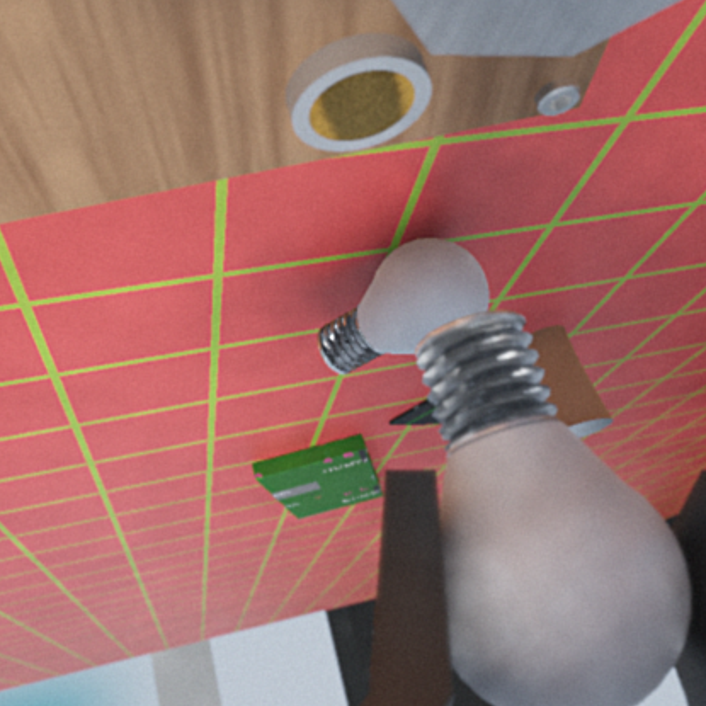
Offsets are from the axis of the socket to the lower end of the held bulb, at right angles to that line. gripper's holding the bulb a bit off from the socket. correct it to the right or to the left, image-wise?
to the left
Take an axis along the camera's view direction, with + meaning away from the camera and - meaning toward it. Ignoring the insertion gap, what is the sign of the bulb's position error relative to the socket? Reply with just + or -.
-
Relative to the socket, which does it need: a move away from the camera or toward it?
away
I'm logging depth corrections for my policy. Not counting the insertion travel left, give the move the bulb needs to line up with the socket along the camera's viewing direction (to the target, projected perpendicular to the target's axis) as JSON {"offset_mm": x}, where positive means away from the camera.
{"offset_mm": 1.7}
